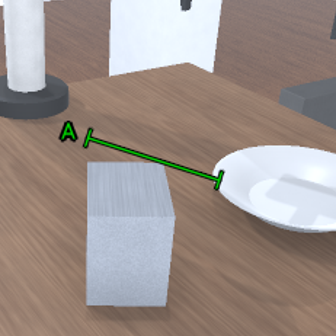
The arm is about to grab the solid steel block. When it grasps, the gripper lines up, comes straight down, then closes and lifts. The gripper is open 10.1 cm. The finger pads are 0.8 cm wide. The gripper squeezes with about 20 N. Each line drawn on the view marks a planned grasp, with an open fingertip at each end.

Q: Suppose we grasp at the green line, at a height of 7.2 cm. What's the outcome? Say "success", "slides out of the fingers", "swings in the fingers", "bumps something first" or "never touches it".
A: never touches it
